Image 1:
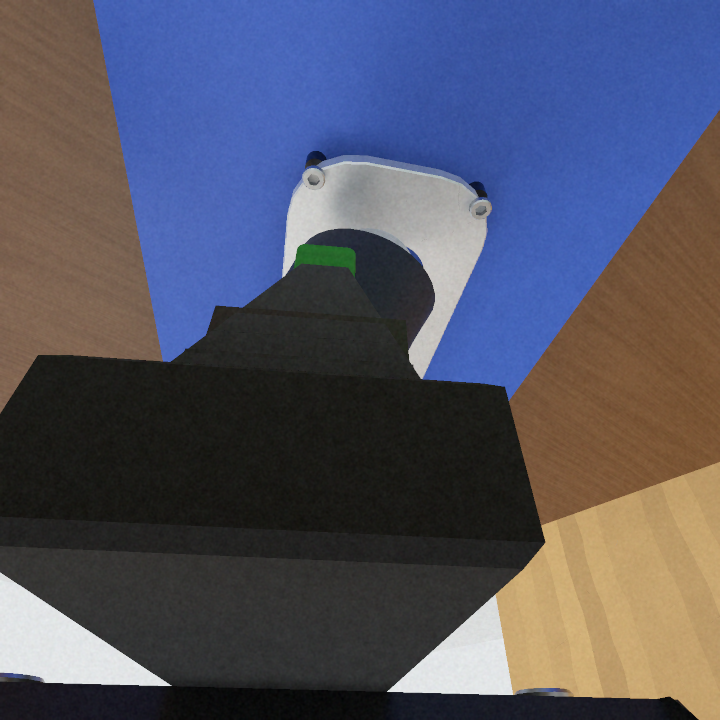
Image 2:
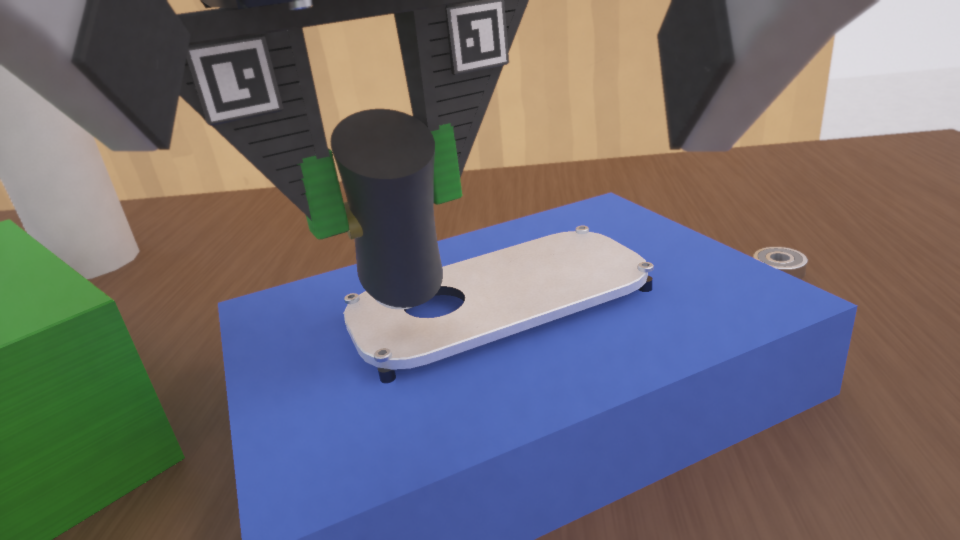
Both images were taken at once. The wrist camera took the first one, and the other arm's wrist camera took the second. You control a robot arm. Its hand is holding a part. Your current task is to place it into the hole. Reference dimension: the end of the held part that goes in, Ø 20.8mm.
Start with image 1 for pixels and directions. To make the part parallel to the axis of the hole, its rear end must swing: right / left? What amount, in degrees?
right, 18°

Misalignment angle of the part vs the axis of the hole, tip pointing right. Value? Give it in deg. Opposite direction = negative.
+18

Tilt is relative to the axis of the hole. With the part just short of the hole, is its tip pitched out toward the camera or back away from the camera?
Back away from the camera

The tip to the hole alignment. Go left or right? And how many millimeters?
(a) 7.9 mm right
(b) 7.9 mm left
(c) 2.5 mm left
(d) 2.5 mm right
d

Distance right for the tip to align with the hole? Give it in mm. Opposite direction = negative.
+2.5

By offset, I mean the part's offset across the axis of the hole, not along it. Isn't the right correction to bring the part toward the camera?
No

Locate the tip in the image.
[374, 266]

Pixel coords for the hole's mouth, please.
[384, 275]

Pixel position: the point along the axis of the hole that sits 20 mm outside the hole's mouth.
[387, 325]

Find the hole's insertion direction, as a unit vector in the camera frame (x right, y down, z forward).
[0.01, -0.75, 0.67]

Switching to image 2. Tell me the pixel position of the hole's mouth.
[434, 301]

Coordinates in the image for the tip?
[402, 286]

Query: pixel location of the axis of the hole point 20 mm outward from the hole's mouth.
[425, 249]

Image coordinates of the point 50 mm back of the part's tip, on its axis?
[384, 157]

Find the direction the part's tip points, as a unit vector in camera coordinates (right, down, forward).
[0.00, 0.70, 0.71]

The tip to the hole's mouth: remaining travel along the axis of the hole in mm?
12.1 mm

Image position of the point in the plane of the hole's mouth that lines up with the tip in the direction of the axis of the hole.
[408, 318]

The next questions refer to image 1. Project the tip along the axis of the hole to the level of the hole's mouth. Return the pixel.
[374, 238]

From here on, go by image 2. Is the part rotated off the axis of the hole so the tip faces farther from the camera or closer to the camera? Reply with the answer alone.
farther

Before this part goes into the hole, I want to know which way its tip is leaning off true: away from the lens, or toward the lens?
Away from the lens

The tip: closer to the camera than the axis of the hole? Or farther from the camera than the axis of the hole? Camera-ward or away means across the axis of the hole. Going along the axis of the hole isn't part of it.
closer

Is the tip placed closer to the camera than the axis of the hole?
yes
